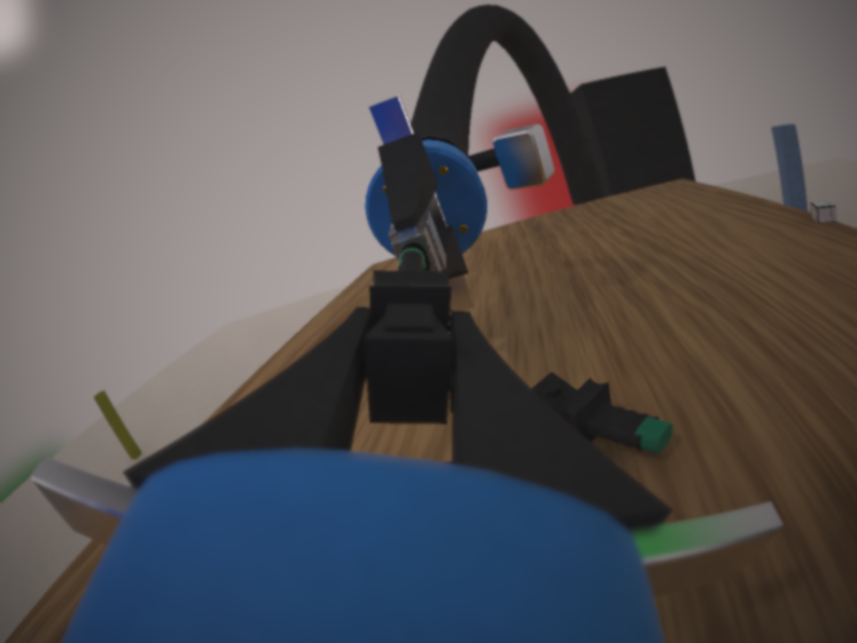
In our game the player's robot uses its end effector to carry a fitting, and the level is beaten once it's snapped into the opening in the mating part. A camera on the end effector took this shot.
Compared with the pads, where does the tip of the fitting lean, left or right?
Left
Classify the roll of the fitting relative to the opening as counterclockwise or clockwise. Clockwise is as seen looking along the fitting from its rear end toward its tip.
Clockwise
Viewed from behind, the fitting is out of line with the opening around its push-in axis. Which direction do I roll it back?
Counterclockwise
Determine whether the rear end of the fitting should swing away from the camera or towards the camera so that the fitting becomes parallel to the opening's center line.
Away
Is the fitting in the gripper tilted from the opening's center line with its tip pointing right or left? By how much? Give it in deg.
3 degrees left
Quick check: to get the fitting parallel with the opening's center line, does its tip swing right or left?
Right
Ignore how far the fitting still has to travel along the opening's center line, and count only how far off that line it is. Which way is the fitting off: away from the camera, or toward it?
toward
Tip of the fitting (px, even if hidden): (411, 266)
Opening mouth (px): (416, 260)
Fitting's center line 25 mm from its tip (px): (410, 298)
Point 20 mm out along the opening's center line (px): (412, 283)
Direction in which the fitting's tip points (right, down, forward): [-0.01, -0.47, 0.88]
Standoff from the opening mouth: 9.5 mm
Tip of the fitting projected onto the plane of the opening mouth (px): (413, 255)
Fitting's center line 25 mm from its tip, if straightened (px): (406, 299)
